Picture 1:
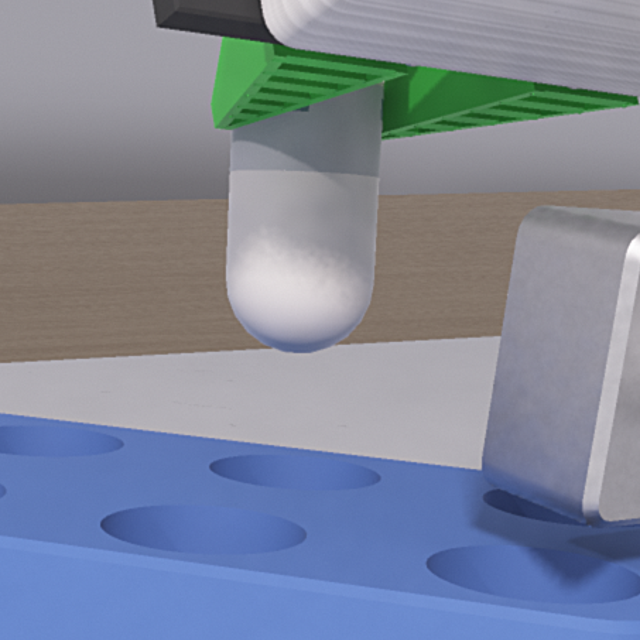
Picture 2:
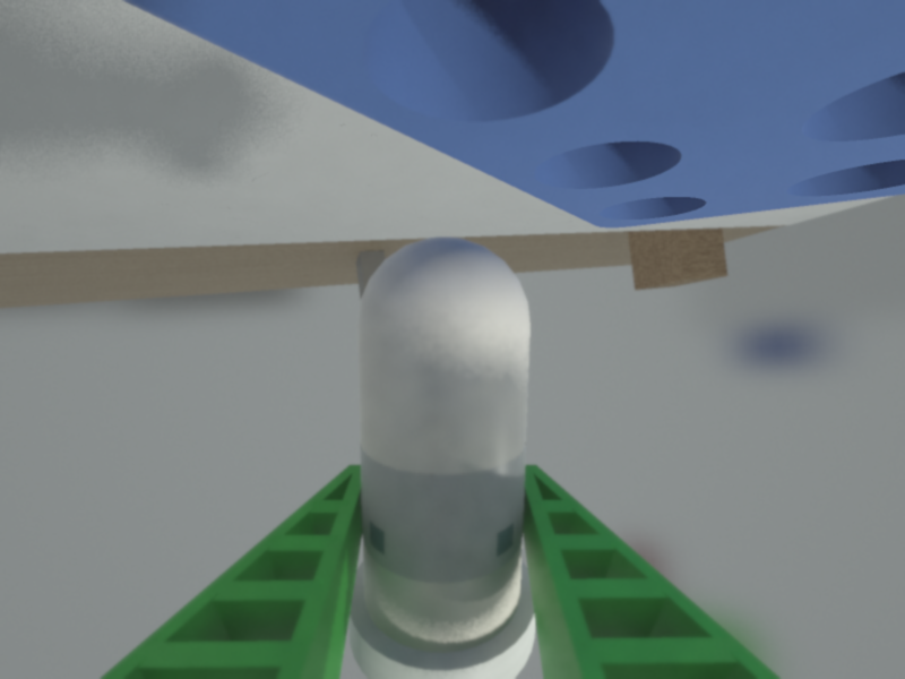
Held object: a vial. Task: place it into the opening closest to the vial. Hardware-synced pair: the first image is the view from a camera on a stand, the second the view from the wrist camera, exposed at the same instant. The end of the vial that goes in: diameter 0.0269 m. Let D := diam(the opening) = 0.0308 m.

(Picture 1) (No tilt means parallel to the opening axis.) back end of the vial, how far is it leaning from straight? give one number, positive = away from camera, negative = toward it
+3°
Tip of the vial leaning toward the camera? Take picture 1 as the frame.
Yes
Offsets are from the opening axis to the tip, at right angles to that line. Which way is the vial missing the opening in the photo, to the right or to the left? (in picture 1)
It's missing it to the left.
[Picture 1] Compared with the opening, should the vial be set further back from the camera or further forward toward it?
Further forward
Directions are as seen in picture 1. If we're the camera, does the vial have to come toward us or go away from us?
toward us
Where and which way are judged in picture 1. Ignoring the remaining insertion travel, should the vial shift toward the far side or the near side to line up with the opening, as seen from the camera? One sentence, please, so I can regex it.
It should shift toward the near side.
